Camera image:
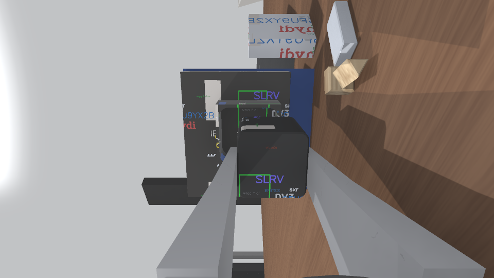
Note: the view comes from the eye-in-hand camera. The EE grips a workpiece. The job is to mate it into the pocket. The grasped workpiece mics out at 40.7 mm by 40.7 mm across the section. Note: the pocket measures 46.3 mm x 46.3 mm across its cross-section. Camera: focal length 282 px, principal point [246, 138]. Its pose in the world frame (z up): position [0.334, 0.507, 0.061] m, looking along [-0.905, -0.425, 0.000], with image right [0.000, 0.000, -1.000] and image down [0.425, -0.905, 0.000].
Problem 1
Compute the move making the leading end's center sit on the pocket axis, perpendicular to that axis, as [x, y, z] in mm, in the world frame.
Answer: [0.0, 0.2, 13.6]

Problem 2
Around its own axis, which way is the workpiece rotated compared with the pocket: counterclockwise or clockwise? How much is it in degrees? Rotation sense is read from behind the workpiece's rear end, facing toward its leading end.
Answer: 0 deg

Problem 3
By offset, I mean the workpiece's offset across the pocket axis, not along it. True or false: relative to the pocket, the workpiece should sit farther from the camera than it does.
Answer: False

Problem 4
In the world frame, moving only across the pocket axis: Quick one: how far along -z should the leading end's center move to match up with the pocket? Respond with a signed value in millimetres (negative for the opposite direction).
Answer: -13.6

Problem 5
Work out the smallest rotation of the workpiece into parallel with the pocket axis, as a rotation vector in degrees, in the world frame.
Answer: [0, 0, 0]

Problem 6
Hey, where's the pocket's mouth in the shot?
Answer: [248, 136]

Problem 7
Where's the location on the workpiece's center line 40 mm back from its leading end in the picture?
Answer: [271, 163]

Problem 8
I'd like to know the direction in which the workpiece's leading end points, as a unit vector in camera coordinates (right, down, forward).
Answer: [0.00, -0.27, 0.96]

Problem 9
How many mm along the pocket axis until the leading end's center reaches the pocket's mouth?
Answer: Unclear at this size: roughly 14 to 38 mm. A closer look would help.

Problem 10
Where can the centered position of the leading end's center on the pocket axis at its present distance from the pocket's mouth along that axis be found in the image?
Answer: [248, 143]

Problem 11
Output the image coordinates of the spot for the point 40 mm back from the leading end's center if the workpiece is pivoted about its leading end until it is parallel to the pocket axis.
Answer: [271, 163]

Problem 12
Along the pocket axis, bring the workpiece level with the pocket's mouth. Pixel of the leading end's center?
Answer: [265, 136]
